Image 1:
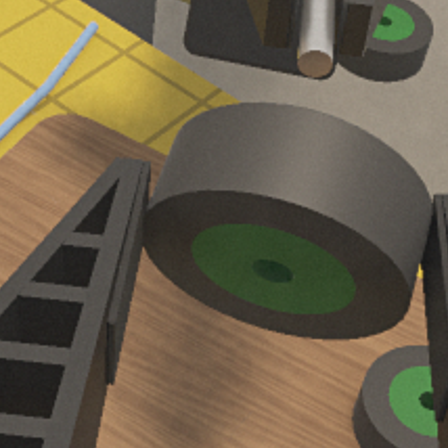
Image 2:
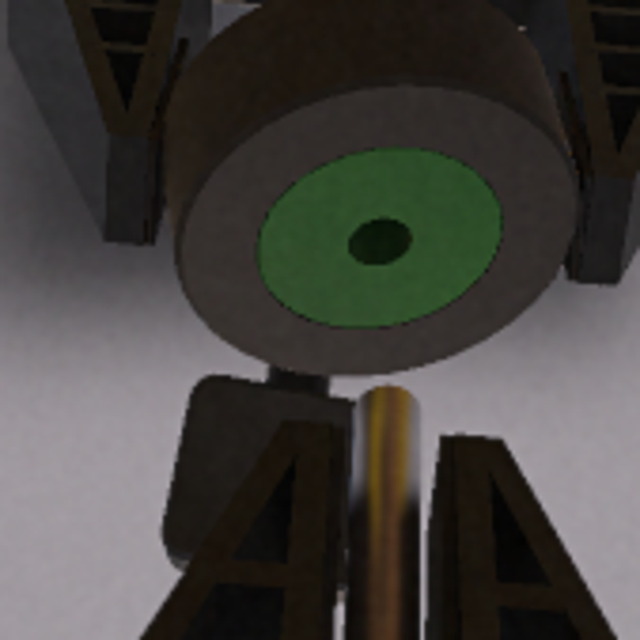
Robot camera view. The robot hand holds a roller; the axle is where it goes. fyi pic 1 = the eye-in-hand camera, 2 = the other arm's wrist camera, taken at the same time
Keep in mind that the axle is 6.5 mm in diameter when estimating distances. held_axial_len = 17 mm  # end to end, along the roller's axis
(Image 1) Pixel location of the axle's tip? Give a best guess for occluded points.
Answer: (315, 63)

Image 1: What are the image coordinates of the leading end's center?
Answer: (300, 184)

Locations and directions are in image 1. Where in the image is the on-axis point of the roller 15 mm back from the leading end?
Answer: (276, 259)

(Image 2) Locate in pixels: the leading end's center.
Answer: (379, 242)

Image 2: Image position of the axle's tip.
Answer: (388, 412)

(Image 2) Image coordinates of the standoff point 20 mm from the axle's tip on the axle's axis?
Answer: (391, 301)

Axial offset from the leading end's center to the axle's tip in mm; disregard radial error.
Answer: 32.3 mm

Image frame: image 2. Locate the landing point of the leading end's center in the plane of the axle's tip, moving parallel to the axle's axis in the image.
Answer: (373, 414)

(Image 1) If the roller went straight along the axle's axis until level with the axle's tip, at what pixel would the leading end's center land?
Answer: (307, 61)

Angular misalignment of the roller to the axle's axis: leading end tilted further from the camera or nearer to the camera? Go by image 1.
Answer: Nearer

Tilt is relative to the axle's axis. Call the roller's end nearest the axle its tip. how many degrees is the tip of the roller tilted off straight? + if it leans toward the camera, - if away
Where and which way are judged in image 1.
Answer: +12°

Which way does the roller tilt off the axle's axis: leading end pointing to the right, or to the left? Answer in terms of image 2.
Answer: Right
